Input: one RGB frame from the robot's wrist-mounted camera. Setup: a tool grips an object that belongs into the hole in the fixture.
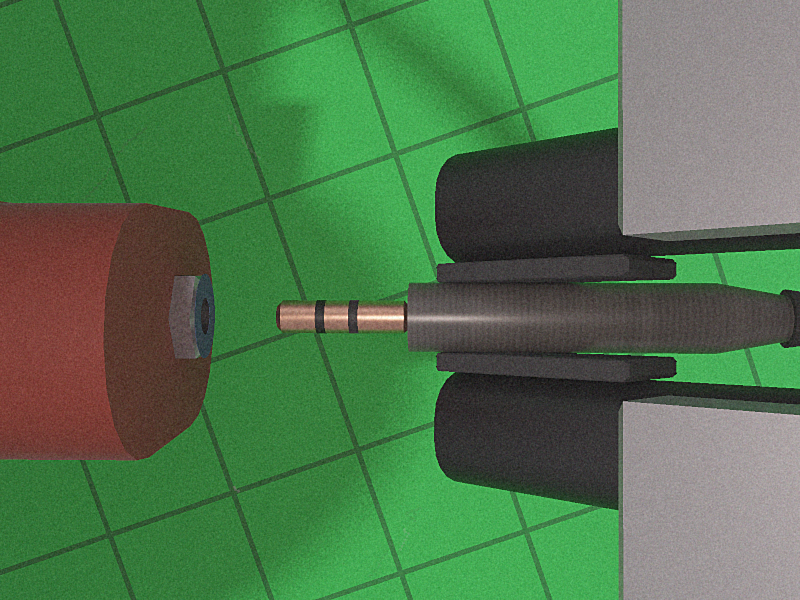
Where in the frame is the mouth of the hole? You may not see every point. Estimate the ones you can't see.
(204, 315)
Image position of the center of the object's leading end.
(278, 316)
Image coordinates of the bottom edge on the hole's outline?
(204, 334)
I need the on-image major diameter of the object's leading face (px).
23 px
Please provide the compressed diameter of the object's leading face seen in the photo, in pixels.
5 px
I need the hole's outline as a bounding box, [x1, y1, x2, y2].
[200, 297, 209, 334]
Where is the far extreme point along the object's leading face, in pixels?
(280, 316)
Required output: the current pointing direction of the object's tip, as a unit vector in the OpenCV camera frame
[-1.00, 0.00, 0.06]
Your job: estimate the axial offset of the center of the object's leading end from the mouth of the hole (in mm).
7.8 mm
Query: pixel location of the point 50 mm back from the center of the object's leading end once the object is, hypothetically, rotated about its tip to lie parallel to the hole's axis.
(748, 318)
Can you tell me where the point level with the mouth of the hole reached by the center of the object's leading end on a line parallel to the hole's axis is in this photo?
(205, 316)
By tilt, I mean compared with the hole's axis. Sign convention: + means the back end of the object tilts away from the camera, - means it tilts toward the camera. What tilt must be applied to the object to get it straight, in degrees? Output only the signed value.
+3
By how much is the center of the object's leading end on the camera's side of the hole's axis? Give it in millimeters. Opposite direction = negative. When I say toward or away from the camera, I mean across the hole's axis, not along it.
0.0
